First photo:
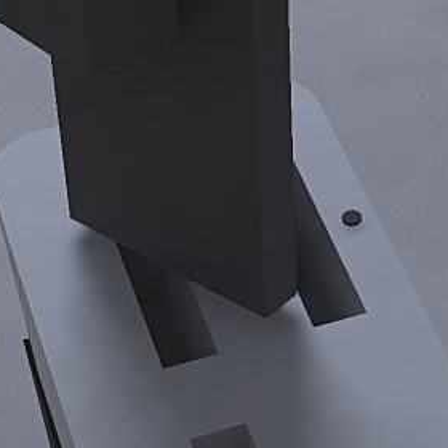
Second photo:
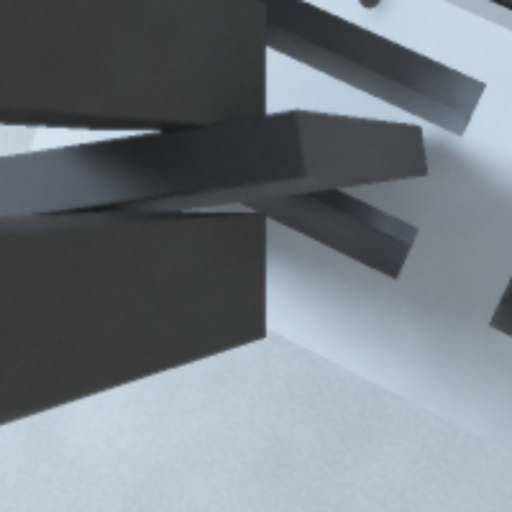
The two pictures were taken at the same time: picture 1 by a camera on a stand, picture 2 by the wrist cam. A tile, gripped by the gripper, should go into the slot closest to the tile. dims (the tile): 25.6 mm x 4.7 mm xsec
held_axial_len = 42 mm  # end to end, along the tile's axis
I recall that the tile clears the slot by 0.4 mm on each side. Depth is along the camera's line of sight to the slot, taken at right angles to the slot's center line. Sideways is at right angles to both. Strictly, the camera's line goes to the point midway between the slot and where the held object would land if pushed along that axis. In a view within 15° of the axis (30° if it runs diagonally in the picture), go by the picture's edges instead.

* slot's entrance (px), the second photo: [283, 194]
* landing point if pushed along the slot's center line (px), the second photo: [295, 168]
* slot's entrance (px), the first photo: [155, 271]
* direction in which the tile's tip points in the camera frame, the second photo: [0.32, 0.00, 0.95]
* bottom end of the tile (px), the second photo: [292, 170]
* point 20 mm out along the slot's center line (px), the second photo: [223, 222]
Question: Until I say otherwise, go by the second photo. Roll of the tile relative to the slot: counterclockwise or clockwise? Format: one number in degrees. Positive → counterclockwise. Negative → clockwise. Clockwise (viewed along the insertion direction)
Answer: +34
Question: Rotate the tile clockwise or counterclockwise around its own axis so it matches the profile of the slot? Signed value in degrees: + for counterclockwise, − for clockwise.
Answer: -34
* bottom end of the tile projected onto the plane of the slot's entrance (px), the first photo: [182, 264]
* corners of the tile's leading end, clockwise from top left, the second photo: [164, 164], [421, 125], [428, 175], [170, 212]
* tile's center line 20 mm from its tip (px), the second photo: [226, 169]
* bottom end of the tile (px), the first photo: [181, 257]
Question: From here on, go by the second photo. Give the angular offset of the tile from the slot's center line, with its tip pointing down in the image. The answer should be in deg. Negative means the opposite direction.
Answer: +6
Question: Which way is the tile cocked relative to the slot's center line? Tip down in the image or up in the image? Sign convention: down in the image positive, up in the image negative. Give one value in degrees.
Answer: +6
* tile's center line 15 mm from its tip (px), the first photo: [171, 130]
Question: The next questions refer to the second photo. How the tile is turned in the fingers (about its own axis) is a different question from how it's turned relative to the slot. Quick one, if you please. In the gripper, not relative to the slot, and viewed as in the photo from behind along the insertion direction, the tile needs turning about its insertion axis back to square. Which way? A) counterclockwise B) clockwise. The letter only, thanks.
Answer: B
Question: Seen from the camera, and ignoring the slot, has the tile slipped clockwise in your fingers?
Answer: No
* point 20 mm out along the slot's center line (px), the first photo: [127, 113]
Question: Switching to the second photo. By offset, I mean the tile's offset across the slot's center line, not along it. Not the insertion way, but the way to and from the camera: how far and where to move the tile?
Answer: 2.1 mm farther from the camera
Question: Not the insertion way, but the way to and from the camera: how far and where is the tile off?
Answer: 2.1 mm too close to the camera
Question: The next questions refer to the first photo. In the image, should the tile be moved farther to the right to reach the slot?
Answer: No
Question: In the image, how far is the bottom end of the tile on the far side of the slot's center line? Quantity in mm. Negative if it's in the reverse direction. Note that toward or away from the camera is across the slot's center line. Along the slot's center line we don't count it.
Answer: +0.3
